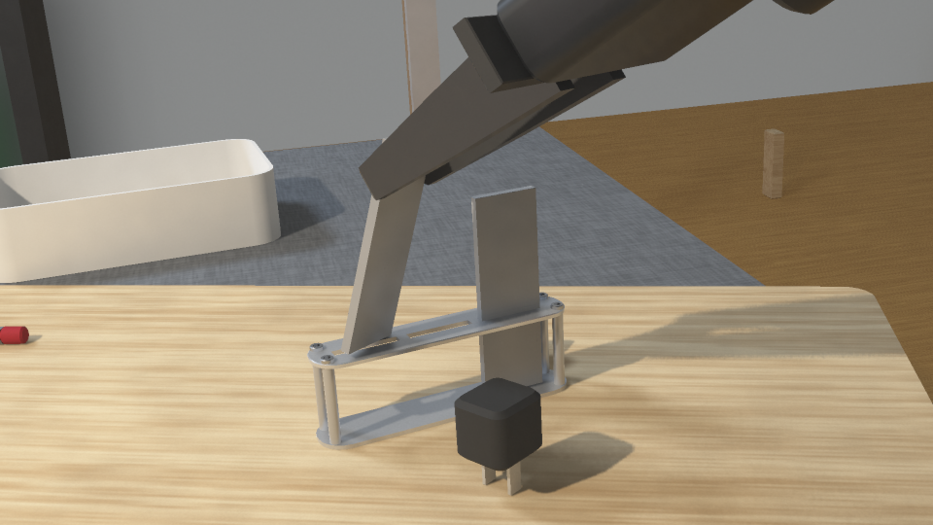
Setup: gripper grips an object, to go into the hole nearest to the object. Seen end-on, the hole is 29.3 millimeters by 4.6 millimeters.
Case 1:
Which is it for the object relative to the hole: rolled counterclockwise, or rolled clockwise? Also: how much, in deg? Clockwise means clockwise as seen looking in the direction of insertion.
31° counterclockwise
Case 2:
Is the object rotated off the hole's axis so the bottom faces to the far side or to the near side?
Far side
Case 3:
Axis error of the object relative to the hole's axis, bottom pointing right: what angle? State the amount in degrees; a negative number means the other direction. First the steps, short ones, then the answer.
Bottom at (366, 342)
50 mm back along its center line: (388, 234)
If it were straight, that would be at (355, 229)
The difference has a component of 32.2 px right
At about 2.5 px/mm, that's 32.2 / 2.5 = 12.9 mm
Its upper end leans asin(12.9 / 50) = 15° that way, so its bottom points left
Answer: -15
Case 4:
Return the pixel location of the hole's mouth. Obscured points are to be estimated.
(365, 345)
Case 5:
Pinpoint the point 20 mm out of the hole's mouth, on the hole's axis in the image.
(361, 301)
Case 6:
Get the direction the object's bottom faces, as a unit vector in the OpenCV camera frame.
[-0.22, 0.89, 0.40]
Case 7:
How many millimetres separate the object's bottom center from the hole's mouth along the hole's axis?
1.9 mm
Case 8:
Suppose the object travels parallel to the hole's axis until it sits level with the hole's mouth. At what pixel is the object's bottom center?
(366, 346)
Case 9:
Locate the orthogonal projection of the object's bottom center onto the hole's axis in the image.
(365, 341)
